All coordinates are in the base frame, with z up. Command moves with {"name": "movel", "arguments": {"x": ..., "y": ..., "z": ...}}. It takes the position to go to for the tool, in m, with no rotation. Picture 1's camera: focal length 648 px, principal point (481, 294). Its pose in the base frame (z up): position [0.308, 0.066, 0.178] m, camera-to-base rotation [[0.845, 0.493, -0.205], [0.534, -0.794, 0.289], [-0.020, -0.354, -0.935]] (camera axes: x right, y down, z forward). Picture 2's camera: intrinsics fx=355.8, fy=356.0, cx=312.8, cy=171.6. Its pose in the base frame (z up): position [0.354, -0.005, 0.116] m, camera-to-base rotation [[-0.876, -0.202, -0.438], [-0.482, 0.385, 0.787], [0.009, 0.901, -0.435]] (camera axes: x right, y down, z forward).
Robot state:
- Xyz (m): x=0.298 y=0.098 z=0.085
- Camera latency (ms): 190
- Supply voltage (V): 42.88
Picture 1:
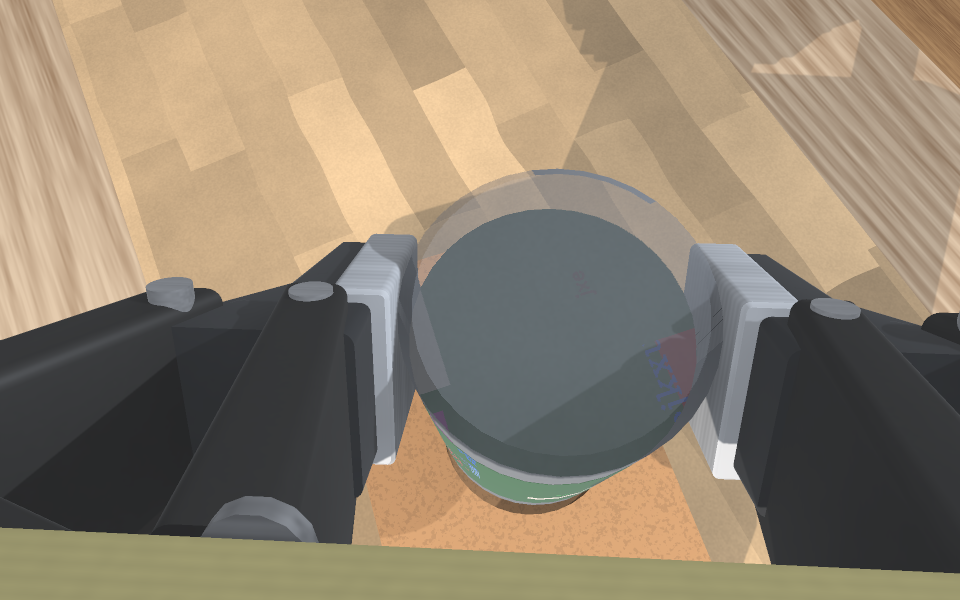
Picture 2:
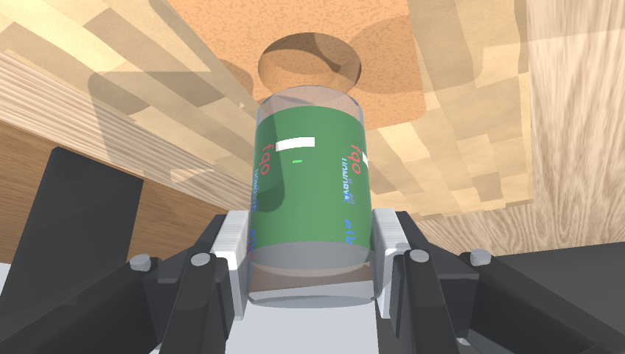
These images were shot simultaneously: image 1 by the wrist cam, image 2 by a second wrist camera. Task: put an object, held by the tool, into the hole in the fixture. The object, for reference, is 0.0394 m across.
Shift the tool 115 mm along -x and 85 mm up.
{"name": "movel", "arguments": {"x": 0.183, "y": 0.098, "z": 0.170}}

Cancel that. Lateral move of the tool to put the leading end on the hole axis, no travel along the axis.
{"name": "movel", "arguments": {"x": 0.298, "y": 0.098, "z": 0.085}}
